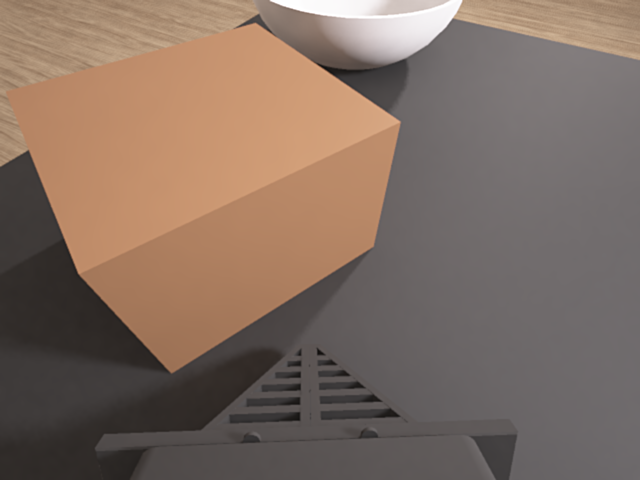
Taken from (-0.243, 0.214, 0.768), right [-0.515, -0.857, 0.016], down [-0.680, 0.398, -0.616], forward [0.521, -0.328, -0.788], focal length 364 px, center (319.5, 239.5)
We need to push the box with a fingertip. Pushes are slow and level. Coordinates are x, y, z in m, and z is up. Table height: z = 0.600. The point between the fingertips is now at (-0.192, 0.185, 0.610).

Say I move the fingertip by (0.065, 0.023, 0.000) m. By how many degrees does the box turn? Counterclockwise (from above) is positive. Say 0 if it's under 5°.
-18

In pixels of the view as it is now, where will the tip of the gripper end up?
(206, 272)

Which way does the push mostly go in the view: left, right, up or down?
left

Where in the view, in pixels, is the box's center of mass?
(217, 180)

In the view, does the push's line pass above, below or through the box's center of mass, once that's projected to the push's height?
Below it
